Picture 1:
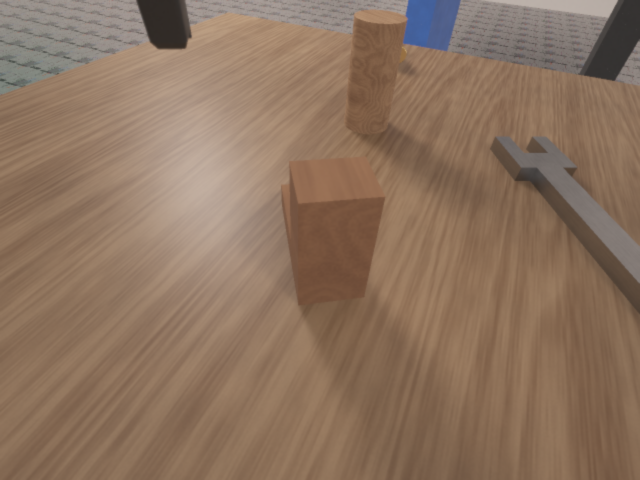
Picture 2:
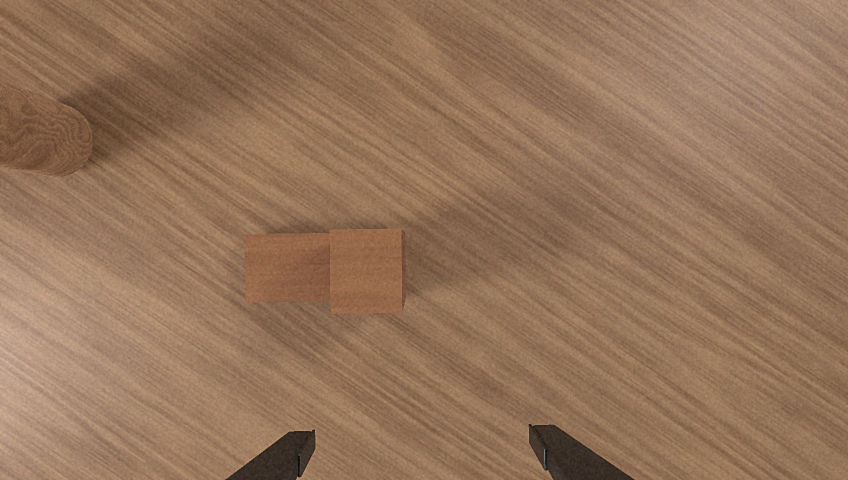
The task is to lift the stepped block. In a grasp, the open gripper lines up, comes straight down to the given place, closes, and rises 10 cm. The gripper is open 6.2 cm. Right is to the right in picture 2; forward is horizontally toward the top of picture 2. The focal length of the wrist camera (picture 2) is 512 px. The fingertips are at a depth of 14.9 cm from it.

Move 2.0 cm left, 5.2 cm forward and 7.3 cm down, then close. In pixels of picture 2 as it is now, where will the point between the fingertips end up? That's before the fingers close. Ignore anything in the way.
(374, 253)

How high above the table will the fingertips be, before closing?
6.6 cm

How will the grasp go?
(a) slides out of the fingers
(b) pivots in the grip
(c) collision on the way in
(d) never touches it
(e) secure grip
e

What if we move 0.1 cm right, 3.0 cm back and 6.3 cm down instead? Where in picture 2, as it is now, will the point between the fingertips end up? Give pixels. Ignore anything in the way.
(422, 452)
